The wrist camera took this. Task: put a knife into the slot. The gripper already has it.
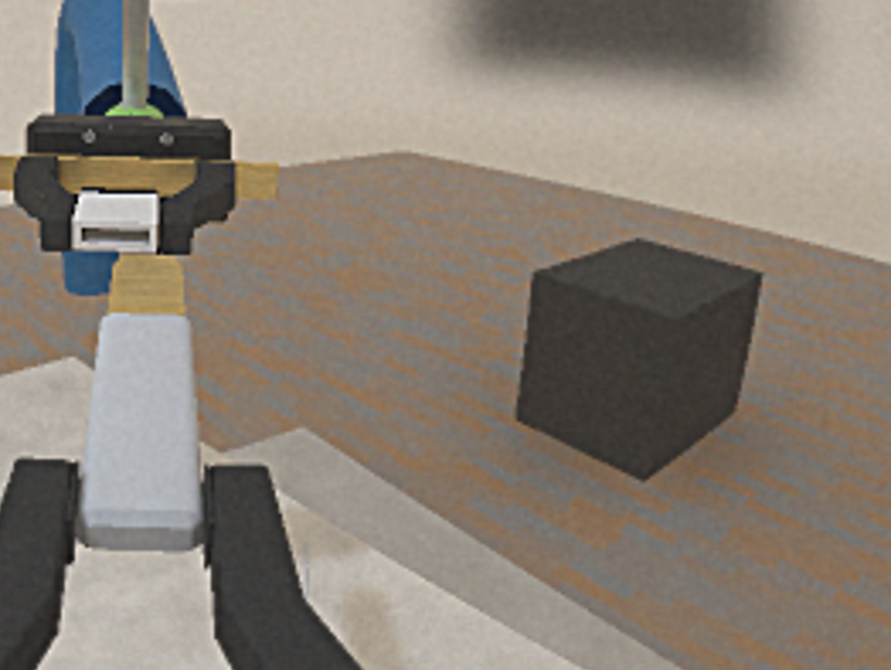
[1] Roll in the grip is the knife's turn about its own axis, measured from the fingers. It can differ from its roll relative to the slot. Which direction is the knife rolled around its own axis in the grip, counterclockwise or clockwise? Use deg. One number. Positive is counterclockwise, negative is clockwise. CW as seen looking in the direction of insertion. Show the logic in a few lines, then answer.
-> Across its leading end, its midline runs from (122, 256) to (173, 257)
Square in the fingers, that would run from (122, 256) to (173, 257)
So it's rolled about 0°
Answer: 0

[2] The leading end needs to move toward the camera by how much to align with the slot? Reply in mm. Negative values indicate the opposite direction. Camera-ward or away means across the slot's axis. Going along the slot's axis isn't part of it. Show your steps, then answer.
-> Leading end at (148, 257), slot at (114, 236)
Gap along the axis ≈ 24.1 mm
Pushed straight in, it lands at (149, 223)
Its miss has a component of 15.7 px toward the camera
Scale that way ≈ 3.08 px/mm
Offset = 15.7 / 3.08 = 5.1 mm
Answer: -5.1
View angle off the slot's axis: 23 deg
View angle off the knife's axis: 25 deg
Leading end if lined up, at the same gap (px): (110, 271)
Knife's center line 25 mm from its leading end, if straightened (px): (146, 299)
